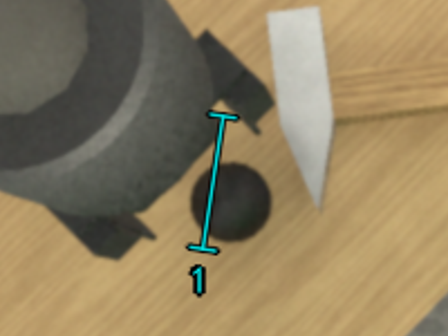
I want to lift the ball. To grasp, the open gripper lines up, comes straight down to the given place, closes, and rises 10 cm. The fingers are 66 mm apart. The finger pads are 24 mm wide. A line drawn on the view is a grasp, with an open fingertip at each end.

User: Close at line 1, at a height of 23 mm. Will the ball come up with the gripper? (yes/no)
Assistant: yes
